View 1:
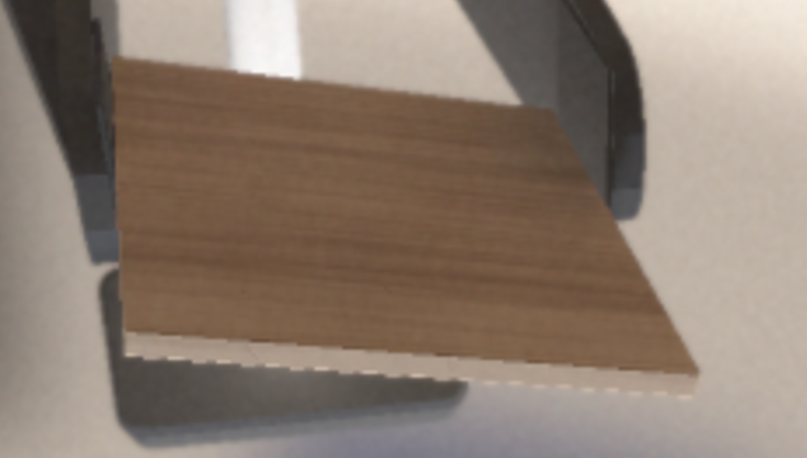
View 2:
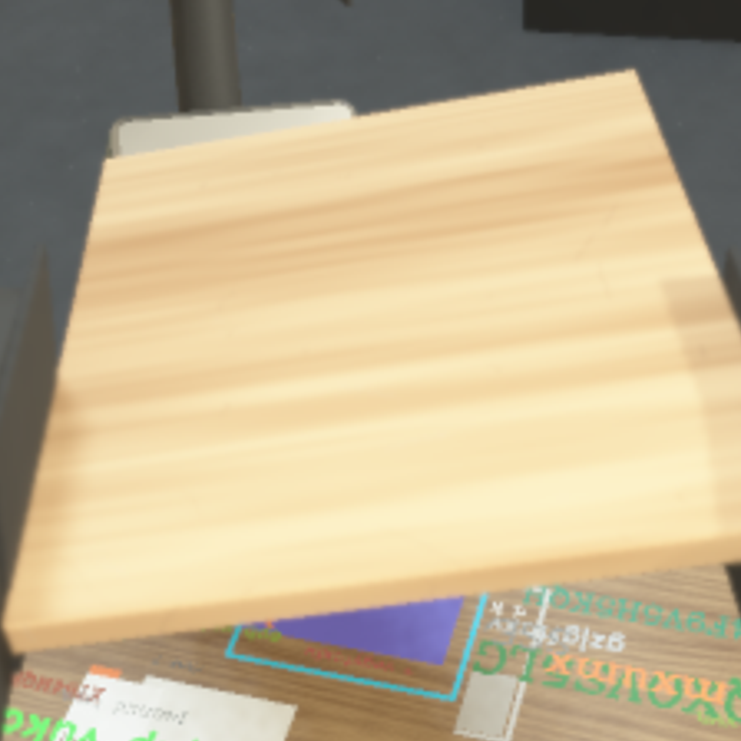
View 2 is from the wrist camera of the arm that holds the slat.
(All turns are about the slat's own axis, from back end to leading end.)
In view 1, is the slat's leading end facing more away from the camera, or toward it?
Toward
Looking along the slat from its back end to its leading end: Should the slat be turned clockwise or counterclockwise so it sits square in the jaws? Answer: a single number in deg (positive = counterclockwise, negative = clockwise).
-11
